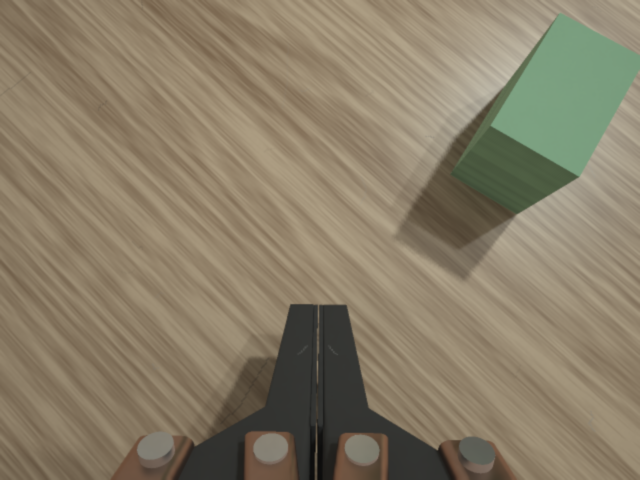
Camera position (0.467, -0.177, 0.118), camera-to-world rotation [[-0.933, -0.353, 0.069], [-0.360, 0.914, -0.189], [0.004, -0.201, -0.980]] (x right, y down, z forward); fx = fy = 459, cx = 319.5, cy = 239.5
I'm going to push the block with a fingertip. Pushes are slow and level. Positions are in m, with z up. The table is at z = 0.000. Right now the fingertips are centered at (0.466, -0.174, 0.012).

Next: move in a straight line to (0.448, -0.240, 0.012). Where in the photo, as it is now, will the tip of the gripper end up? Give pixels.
(479, 119)

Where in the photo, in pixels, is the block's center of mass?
(536, 123)

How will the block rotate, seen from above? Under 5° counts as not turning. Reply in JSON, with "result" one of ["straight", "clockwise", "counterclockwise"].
{"result": "clockwise"}

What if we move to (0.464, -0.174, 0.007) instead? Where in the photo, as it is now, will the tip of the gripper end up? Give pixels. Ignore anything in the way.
(325, 349)

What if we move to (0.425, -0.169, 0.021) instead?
(503, 451)

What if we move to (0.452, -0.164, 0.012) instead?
(358, 415)

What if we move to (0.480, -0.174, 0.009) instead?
(261, 324)

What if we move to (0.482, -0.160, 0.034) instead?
(204, 395)

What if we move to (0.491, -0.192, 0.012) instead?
(246, 234)
